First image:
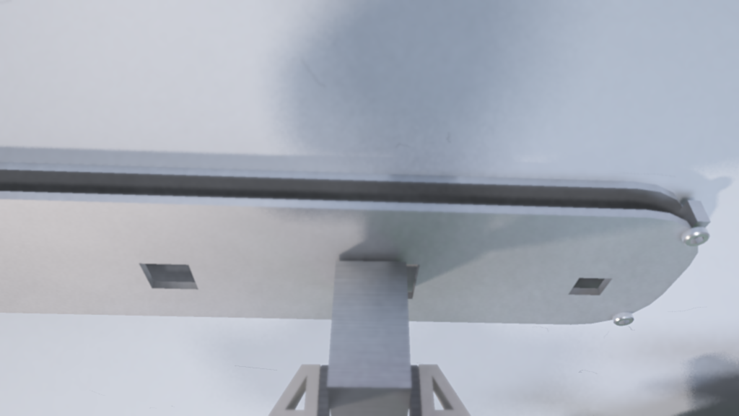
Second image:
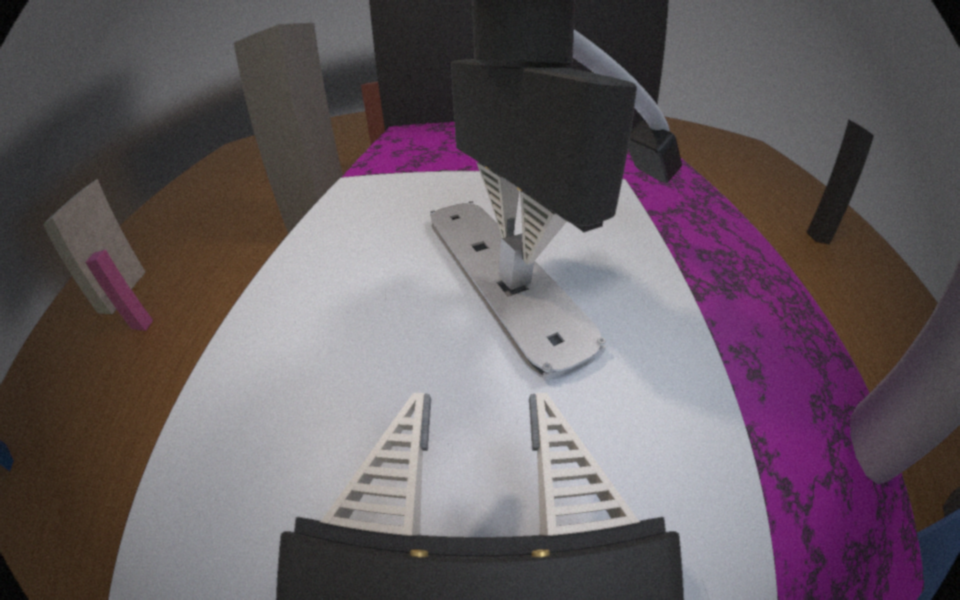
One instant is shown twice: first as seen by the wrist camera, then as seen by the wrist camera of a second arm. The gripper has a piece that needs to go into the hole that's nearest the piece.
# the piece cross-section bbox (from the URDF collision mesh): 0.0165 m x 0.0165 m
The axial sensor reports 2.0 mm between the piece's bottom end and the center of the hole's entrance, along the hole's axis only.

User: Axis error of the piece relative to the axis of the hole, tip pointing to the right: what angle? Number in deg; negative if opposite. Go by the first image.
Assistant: +0.7

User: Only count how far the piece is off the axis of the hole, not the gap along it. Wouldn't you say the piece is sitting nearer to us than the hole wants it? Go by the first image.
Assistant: Yes

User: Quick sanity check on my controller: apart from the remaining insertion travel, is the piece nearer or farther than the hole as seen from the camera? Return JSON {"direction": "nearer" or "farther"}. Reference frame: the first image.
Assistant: {"direction": "nearer"}

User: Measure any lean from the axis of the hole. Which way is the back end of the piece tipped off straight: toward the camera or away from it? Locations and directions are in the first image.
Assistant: The back end is tipped toward the camera.

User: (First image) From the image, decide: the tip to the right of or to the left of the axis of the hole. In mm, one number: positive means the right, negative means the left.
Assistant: -2.9

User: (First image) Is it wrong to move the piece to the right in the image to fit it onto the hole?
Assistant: No

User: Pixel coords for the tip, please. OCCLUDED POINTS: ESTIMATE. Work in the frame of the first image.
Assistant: (370, 281)

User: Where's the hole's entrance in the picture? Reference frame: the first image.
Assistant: (382, 281)

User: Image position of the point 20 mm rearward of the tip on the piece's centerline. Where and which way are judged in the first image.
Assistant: (369, 357)

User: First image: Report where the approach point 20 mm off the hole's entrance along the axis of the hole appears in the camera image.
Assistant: (383, 357)

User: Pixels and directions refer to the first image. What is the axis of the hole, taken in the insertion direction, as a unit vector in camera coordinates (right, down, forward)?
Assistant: [0.00, -0.78, 0.62]

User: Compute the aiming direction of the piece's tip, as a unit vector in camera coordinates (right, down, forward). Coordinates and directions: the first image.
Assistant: [0.01, -0.74, 0.68]

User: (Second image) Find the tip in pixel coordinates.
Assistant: (514, 279)

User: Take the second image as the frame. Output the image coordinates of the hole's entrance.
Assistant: (512, 285)

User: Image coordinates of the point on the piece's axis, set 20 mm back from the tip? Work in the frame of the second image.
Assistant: (517, 255)

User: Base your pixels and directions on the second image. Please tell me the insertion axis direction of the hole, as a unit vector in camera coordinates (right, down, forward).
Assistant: [0.03, 0.72, 0.69]

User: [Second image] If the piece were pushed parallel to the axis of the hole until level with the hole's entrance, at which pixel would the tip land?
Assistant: (514, 281)

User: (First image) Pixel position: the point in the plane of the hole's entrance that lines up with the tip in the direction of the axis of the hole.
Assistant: (370, 274)

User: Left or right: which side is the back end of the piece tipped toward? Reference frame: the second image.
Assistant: Right

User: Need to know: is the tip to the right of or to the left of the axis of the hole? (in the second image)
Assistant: Right
